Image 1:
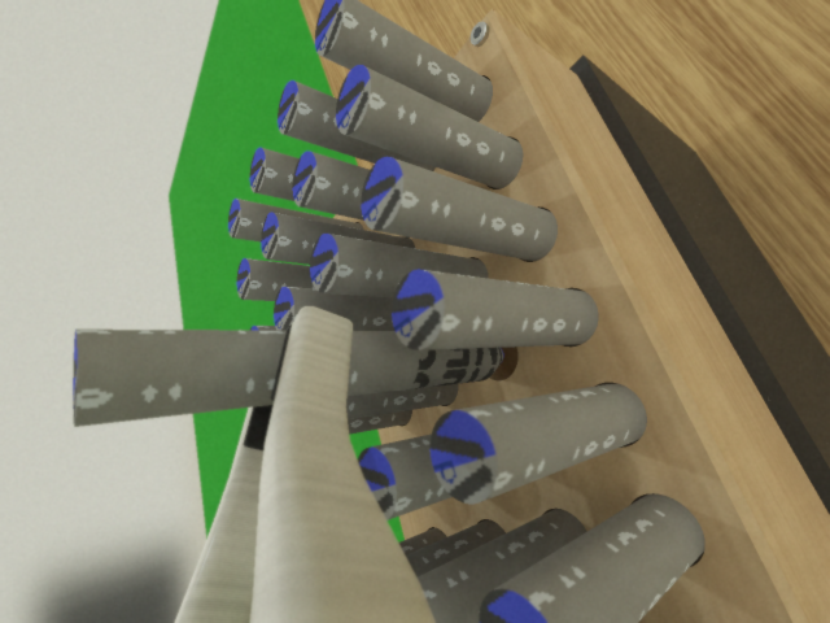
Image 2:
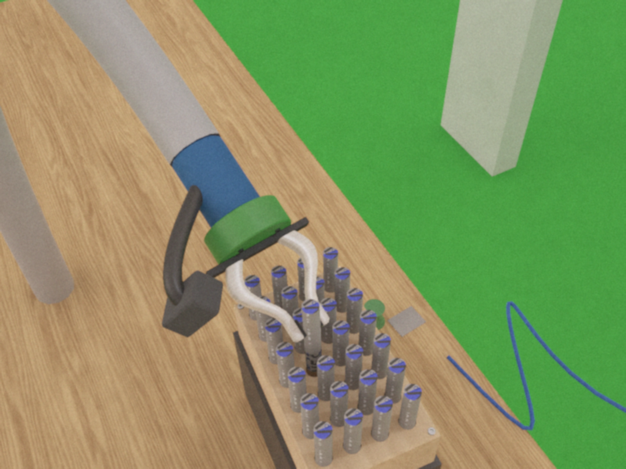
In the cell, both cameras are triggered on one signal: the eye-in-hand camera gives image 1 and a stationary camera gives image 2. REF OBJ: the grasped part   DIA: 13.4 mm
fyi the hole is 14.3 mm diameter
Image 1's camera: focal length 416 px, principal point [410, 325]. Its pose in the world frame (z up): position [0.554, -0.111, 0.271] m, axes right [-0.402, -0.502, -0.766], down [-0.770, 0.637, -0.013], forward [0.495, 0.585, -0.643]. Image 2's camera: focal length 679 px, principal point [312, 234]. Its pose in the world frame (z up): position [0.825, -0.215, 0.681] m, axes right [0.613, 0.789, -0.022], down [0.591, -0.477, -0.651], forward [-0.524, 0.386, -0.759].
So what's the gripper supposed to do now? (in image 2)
It's lined up and straight, so push it straight in.
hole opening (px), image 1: [496, 355]
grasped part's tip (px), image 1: [496, 355]
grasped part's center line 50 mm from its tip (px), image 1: [342, 363]
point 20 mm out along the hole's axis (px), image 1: [446, 357]
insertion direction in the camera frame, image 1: [0.77, 0.01, 0.64]
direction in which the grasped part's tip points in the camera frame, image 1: [0.76, 0.01, 0.65]
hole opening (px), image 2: [314, 369]
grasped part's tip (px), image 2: [314, 369]
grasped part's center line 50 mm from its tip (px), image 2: [312, 337]
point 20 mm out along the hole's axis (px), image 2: [313, 357]
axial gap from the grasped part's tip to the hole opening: 0.2 mm
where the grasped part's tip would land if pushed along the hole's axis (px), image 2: [314, 369]
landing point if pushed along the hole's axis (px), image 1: [496, 355]
